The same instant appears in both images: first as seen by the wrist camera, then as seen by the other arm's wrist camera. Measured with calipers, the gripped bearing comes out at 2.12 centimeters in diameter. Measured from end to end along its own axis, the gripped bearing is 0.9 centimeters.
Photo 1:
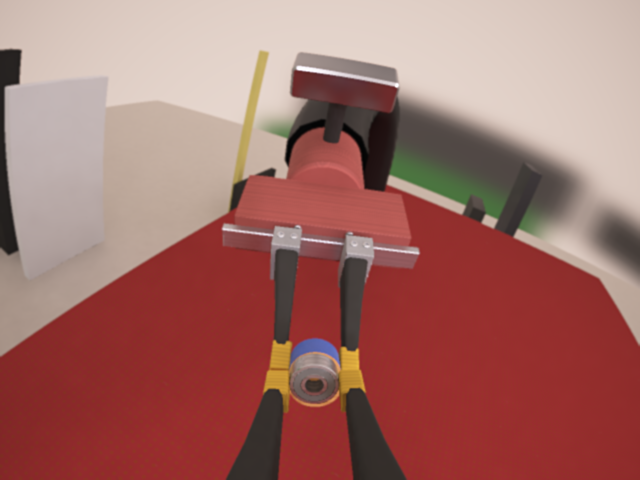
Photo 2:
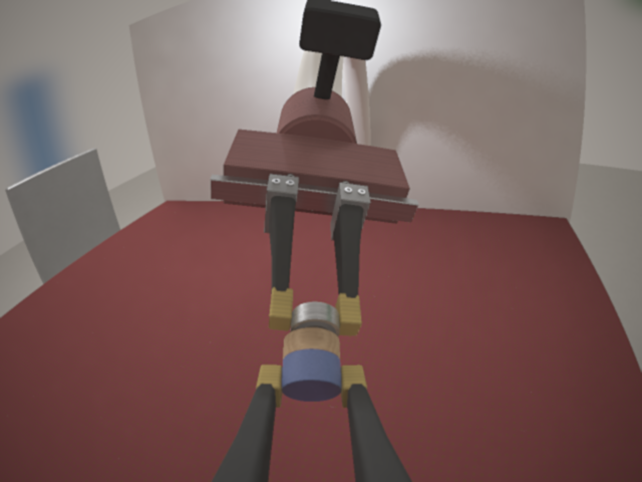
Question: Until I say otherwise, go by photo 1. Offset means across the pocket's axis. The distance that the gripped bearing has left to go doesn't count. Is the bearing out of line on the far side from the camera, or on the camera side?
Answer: On the camera side, 7 mm.
